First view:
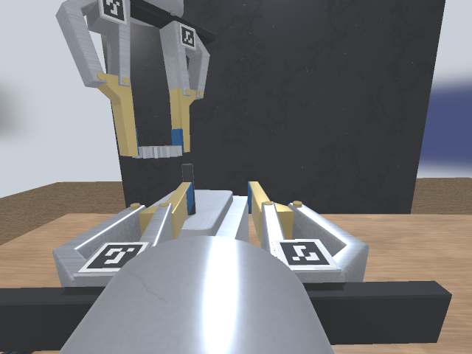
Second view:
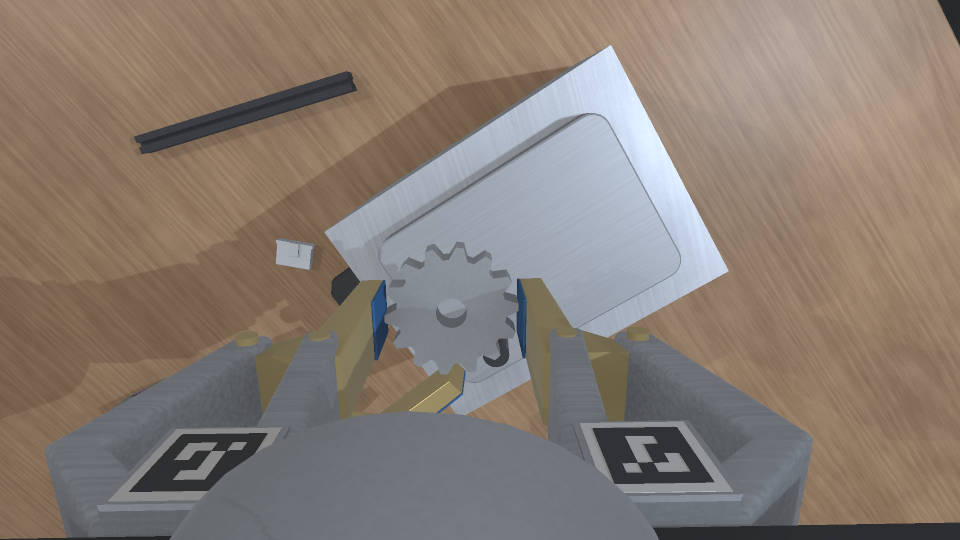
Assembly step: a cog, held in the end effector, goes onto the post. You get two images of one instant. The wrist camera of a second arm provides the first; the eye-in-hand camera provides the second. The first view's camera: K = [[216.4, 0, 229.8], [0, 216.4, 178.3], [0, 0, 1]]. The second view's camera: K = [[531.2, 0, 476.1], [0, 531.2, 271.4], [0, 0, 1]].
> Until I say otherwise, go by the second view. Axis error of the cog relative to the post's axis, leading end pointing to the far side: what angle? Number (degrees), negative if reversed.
1

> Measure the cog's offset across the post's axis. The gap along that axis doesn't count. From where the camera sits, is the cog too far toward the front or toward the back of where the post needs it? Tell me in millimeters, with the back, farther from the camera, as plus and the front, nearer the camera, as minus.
-19.7 mm

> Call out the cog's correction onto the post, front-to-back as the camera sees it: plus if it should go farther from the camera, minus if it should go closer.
+19.7 mm

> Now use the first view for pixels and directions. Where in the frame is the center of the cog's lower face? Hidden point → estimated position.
(158, 156)

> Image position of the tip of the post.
(187, 164)

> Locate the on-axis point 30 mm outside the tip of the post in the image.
(184, 127)

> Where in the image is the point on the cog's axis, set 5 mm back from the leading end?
(157, 150)

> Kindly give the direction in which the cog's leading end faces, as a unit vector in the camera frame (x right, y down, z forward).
[0.02, 0.98, 0.18]

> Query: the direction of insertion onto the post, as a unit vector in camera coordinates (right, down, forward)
[0.03, 0.97, 0.22]

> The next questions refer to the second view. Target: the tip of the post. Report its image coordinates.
(496, 355)

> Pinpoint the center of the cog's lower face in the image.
(452, 304)

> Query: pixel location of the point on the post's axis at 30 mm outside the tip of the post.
(497, 402)

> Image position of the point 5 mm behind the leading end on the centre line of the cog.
(451, 309)

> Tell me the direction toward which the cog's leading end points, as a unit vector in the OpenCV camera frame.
[-0.01, -0.27, 0.96]

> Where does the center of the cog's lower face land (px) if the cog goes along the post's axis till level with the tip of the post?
(453, 296)

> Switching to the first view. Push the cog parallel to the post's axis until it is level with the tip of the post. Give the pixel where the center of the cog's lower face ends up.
(159, 164)
